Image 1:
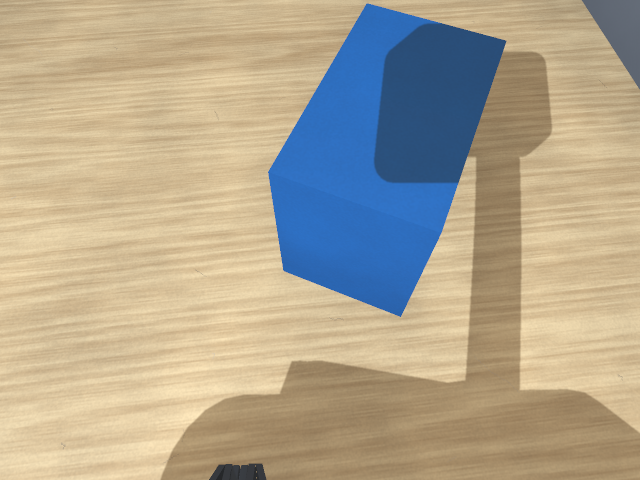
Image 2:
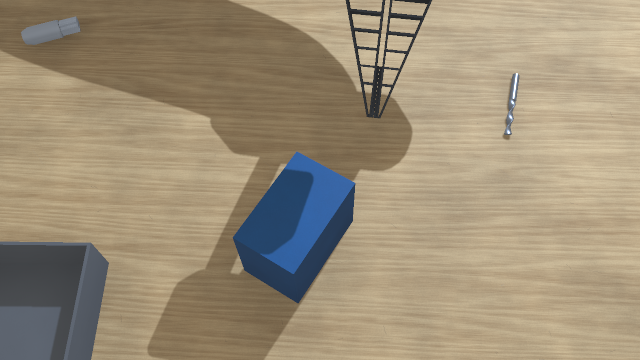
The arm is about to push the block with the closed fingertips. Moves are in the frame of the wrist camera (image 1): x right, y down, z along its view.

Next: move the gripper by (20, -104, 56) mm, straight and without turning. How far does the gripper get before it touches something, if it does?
About 63 mm

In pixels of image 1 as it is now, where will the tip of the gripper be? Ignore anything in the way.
(327, 96)

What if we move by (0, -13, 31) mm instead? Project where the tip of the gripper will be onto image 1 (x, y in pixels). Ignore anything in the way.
(260, 380)

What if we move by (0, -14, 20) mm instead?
(253, 388)
